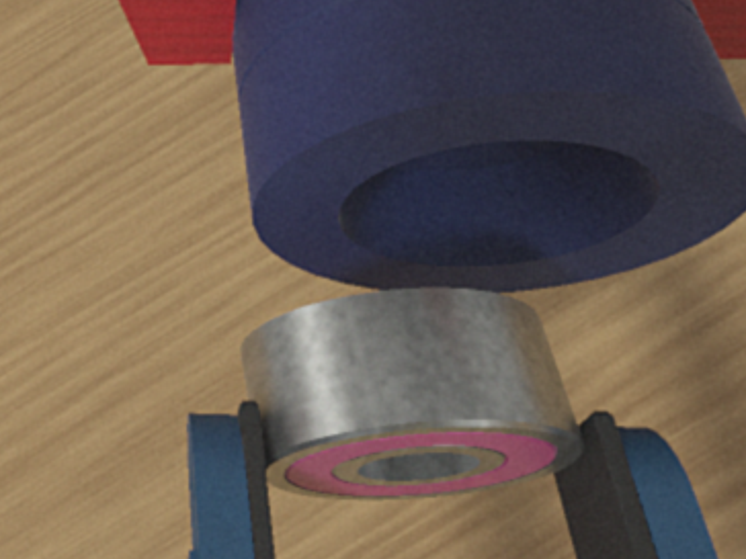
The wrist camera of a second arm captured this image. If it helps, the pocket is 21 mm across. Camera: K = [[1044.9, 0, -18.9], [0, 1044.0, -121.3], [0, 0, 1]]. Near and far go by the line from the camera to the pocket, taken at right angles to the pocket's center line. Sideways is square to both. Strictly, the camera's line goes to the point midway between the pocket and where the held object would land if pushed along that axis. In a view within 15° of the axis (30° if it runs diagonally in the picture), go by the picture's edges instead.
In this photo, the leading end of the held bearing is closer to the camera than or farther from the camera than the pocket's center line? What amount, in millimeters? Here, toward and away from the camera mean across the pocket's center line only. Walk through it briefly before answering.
Leading end at (385, 341), pocket at (492, 210)
Gap along the axis ≈ 7.4 mm
Pushed straight in, it lands at (366, 238)
Its miss has a component of 16.7 px farther from the camera
Scale that way ≈ 5.59 px/mm
Offset = 16.7 / 5.59 = 3.0 mm
Final answer: farther, 3.0 mm
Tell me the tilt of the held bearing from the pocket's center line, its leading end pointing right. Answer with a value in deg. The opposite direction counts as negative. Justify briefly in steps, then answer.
Leading end at (385, 341)
10 mm back along its center line: (426, 501)
If it were straight, that would be at (416, 501)
The difference has a component of 10.4 px right
At about 16.34 px/mm, that's 10.4 / 16.34 = 0.6 mm
Its back end leans asin(0.6 / 10) = 3° that way, so its leading end points left
Final answer: -3
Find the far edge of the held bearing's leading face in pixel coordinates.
(400, 381)
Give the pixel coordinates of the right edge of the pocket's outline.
(658, 193)
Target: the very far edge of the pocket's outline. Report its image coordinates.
(498, 265)
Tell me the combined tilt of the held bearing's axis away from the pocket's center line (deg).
4°
